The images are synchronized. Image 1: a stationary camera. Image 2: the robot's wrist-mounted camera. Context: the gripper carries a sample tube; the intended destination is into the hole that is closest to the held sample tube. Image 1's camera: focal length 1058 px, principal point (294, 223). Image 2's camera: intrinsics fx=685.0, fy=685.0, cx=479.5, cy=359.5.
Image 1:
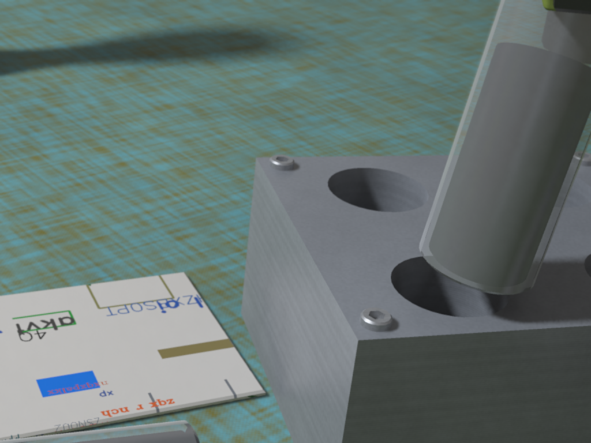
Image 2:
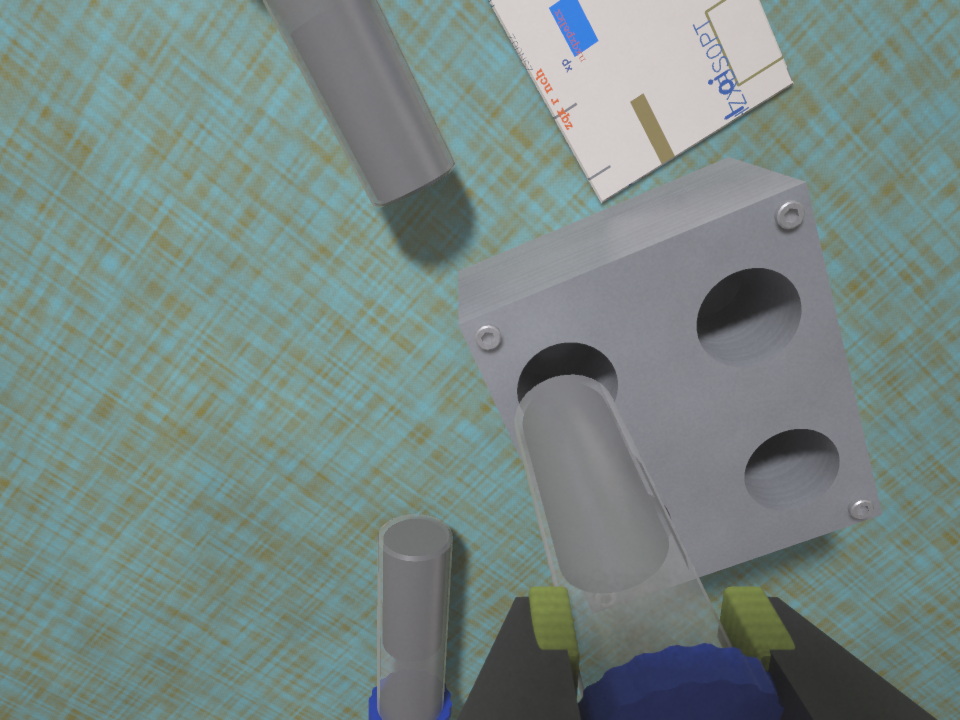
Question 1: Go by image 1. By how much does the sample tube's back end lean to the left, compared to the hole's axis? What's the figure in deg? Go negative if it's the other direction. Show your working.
Tip at (475, 267)
50 mm back along its center line: (556, 41)
If it were straight, that would be at (523, 38)
The difference has a component of 33.8 px to the right
At about 5.33 px/mm, that's 33.8 / 5.33 = 6.3 mm
Its back end leans asin(6.3 / 50) = 7° that way, so its tip points to the left
=> -7
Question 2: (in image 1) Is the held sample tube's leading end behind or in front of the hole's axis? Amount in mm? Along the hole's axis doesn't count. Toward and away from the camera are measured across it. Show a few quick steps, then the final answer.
Image 1: tip at (475, 267), hole at (449, 285)
Image 2: tip at (564, 415), hole at (567, 389)
Let g be the gap along the axis, d the offset away from image 1's camera, and s the offset to the right in image 1
s ≈ 4.4 mm
In image 1 it looks 4.7 mm out along the axis: 0.88 g + 0.48 d - 0.01 s = 4.7
In image 2 it looks -2.9 mm across the axis (right is positive): 0.9 d - 0.43 s = -2.9
Solving: g = 6.0 mm, d = -1.1 mm
=> in front, 1.1 mm
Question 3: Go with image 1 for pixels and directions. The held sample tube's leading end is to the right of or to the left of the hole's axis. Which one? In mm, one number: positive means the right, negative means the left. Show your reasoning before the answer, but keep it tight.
Tip at (475, 267), hole at (449, 285)
Gap along the axis ≈ 6.1 mm
Pushed straight in, it lands at (469, 291)
Its miss has a component of 20.9 px to the right
Scale that way ≈ 4.73 px/mm
Offset = 20.9 / 4.73 = 4.4 mm
=> 4.4
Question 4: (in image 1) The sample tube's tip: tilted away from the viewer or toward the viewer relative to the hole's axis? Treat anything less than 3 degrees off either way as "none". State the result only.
toward
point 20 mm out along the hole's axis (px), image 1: (466, 202)
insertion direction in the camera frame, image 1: [-0.10, 0.89, 0.45]
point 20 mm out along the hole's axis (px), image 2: (580, 427)
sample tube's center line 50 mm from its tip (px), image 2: (620, 571)
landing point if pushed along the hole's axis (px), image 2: (560, 404)
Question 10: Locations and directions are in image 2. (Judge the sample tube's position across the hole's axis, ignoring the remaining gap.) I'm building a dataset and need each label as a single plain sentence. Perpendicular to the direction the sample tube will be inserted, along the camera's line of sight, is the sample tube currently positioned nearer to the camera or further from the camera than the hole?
It is positioned further from the camera.
